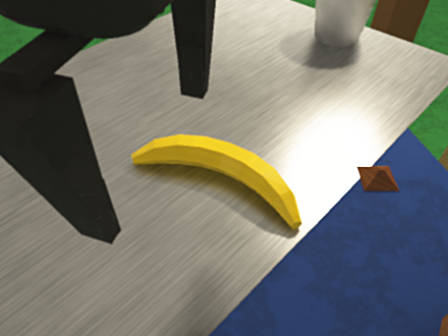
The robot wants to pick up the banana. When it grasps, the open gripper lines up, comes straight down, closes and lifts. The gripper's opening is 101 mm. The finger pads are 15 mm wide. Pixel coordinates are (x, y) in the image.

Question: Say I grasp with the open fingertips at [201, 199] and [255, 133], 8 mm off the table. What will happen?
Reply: It's held firmly, and lifts cleanly.
